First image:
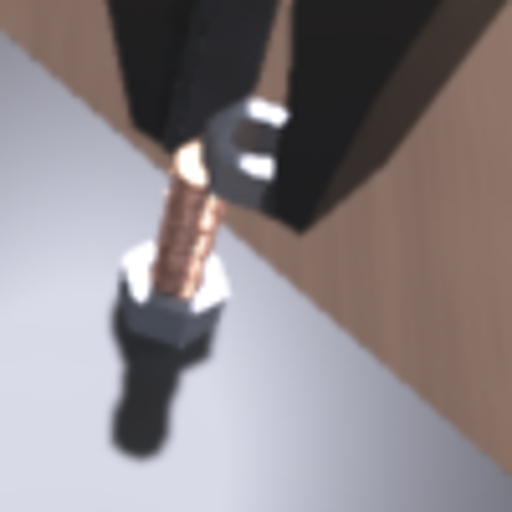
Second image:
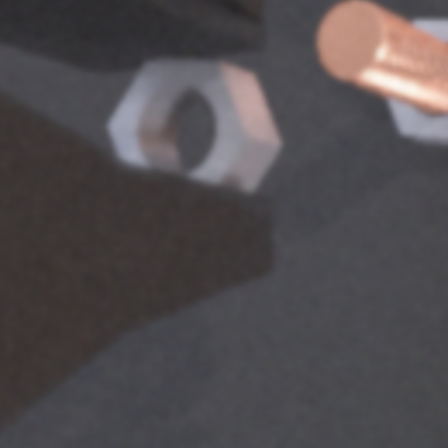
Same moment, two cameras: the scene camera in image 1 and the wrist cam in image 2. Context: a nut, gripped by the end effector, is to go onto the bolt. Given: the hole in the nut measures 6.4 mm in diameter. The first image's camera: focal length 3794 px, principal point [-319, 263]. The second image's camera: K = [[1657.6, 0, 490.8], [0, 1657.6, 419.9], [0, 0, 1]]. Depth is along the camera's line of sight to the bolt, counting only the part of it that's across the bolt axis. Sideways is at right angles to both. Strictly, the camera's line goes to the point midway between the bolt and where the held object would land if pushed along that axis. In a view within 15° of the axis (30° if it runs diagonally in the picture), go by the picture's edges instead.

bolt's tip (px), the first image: [204, 165]
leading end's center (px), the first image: [250, 177]
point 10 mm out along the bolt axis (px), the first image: [224, 92]
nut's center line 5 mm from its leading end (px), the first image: [261, 139]
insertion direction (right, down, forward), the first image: [-0.09, 0.70, 0.71]
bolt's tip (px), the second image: [350, 38]
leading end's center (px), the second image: [214, 141]
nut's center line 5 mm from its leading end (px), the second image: [177, 130]
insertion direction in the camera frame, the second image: [0.38, 0.00, 0.93]
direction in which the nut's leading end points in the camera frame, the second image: [0.35, -0.01, 0.94]
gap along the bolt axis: 8.9 mm
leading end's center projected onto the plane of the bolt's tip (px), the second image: [276, 159]
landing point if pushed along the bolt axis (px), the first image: [232, 241]

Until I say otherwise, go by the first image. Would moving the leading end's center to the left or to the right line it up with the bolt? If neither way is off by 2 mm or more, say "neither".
left

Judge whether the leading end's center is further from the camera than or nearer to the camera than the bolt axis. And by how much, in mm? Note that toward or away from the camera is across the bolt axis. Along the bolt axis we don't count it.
9.7 mm nearer

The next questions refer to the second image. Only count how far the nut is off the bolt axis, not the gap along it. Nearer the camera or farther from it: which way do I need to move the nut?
Nearer the camera.

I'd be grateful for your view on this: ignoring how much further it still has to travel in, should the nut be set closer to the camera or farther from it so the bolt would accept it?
closer
